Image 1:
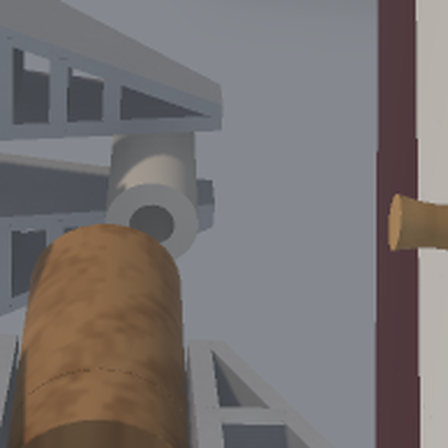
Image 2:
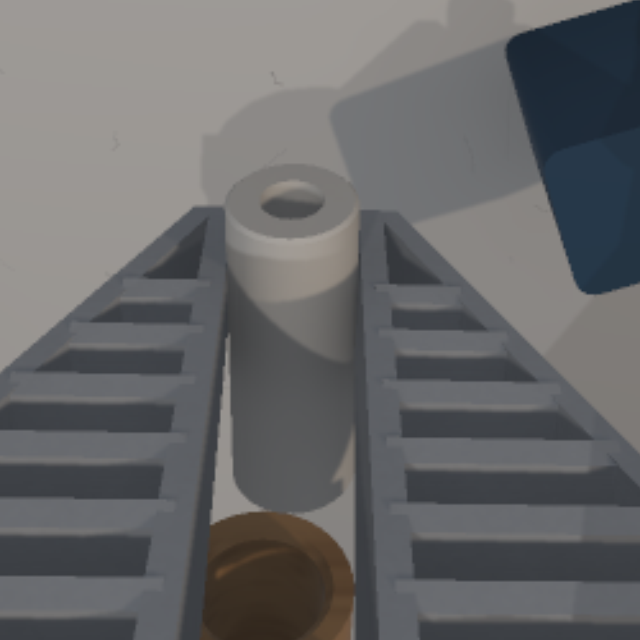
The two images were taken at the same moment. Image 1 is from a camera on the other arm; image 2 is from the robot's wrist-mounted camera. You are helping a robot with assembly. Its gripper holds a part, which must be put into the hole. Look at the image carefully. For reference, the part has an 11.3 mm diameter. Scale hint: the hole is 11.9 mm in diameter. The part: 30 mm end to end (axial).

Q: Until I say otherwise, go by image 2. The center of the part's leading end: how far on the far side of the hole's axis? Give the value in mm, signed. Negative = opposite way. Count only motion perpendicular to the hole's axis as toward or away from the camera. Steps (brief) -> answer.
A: Image 2: tip at (294, 465), hole at (261, 587)
Image 1: tip at (151, 224), hole at (105, 288)
Let g be the gap along the axis, d the offset away from image 2's camera, and s the offset to the right in image 2
s ≈ 2.5 mm
In image 2 it looks 10.1 mm out along the axis: 0.63 g + 0.78 d - 0.01 s = 10.1
In image 1 it looks 5.2 mm across the axis (right is positive): 1.0 d + 0.01 s = 5.2
Solving: g = 9.7 mm, d = 5.2 mm
Answer: 5.2

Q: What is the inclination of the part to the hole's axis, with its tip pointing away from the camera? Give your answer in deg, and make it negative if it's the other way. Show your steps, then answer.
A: If it were straight, the part would be seen about 43° from end-on
It's seen about 44° from end-on
Its back end leans 44 - 43 = 1° away from the camera, so its tip points towards the camera
Answer: -1

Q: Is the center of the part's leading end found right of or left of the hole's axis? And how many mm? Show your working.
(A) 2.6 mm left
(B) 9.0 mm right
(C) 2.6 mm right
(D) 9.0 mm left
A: Tip at (294, 465), hole at (261, 587)
Gap along the axis ≈ 9.8 mm
Pushed straight in, it lands at (290, 540)
Its miss has a component of 27.3 px right
Scale that way ≈ 10.7 px/mm
Offset = 27.3 / 10.7 = 2.6 mm
Answer: C

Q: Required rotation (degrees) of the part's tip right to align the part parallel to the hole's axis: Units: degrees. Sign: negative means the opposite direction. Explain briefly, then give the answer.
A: Tip at (294, 465)
20 mm back along its center line: (292, 291)
If it were straight, that would be at (302, 295)
The difference has a component of 9.5 px left
At about 11.59 px/mm, that's 9.5 / 11.59 = 0.8 mm
Its back end leans asin(0.8 / 20) = 2° that way, so its tip points right
Answer: -2

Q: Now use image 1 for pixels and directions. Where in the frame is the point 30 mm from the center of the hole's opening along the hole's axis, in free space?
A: (111, 159)

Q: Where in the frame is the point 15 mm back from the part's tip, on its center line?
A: (153, 168)

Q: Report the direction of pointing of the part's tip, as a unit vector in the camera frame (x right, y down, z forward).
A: [0.03, 0.38, -0.92]

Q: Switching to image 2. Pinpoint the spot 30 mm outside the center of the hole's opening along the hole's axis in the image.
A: (270, 334)

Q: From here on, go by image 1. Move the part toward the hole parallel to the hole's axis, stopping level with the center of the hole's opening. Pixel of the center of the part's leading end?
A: (152, 271)
